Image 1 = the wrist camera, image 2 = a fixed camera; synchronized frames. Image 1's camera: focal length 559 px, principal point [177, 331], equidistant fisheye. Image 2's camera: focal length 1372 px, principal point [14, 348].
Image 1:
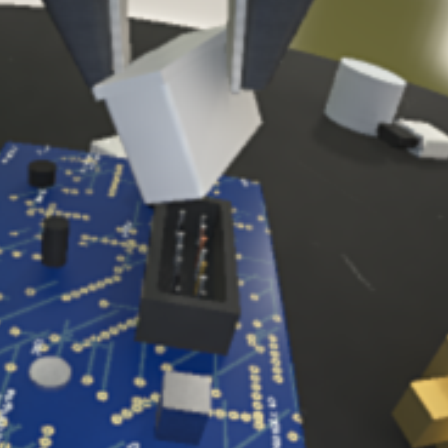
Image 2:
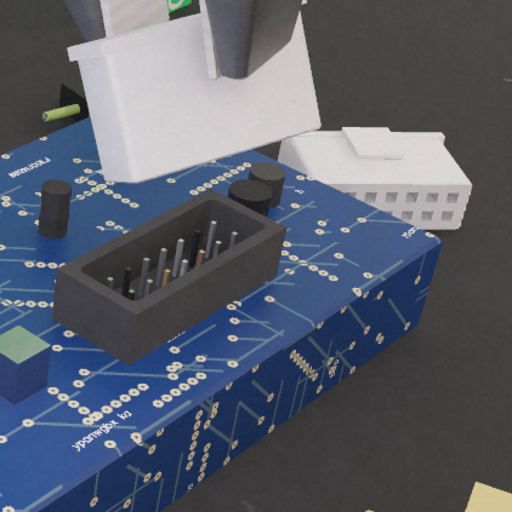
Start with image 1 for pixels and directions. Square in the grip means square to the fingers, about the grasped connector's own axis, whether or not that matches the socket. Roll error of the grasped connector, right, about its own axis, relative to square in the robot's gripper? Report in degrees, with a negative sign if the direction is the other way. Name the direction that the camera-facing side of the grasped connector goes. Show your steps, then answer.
Across its leading end, its midline runs from [181, 162] to [237, 155]
Square in the fingers, that would run from [179, 167] to [239, 150]
So it's rolled about 24° left
Answer: -24
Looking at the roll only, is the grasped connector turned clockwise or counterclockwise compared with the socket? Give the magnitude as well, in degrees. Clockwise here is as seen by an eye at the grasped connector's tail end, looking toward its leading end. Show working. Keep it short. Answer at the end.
Across its leading end, its midline runs from [181, 162] to [237, 155]
Matched to the socket, that would run from [179, 166] to [239, 150]
So it's rolled about 22° clockwise
Answer: clockwise, 22°
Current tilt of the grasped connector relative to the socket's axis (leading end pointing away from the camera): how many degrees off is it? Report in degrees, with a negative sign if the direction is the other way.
-1
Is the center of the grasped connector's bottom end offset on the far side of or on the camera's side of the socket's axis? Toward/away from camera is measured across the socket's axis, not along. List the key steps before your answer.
Image 1: leading end at [209, 158], socket at [193, 241]
Image 2: leading end at [213, 155], socket at [175, 247]
Let g be the gap along the axis, d the offset away from image 1's camera, and s the offset to the right in image 1
s ≈ -0.7 mm
In image 1 it looks 14.9 mm out along the axis: 0.85 g + 0.53 d = 14.9
In image 2 it looks 3.3 mm across the axis (right is positive): 0.65 d + 0.76 s = 3.3
Solving: g = 13.9 mm, d = 5.9 mm
Answer: far side
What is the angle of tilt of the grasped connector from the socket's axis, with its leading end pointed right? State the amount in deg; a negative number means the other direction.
29
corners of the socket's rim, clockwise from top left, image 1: [167, 194], [221, 203], [227, 303], [156, 291]
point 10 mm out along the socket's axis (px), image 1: [205, 193]
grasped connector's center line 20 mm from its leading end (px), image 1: [174, 51]
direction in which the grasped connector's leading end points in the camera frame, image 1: [0.30, 0.76, 0.57]
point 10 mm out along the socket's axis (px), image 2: [185, 190]
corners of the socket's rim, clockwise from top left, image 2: [77, 269], [212, 198], [268, 226], [134, 302]
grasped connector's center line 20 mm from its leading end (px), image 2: [186, 21]
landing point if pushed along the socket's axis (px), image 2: [199, 233]
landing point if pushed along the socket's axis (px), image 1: [193, 224]
